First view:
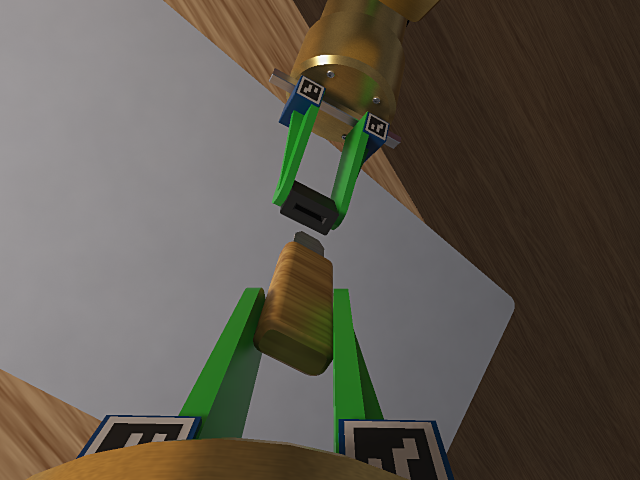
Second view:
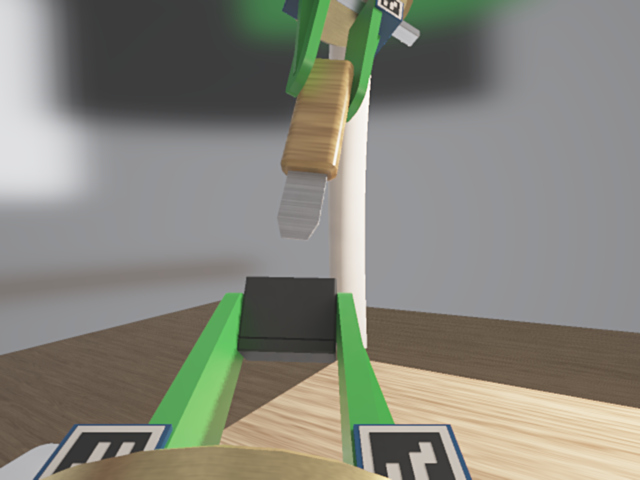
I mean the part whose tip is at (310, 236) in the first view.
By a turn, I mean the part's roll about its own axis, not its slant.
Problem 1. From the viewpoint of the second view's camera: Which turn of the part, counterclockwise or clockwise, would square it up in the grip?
Clockwise
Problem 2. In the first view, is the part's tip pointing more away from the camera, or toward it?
Away
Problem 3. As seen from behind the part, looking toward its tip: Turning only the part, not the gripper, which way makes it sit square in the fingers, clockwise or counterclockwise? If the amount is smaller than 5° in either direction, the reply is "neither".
Counterclockwise
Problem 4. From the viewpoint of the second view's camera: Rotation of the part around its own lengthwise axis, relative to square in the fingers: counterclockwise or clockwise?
Counterclockwise
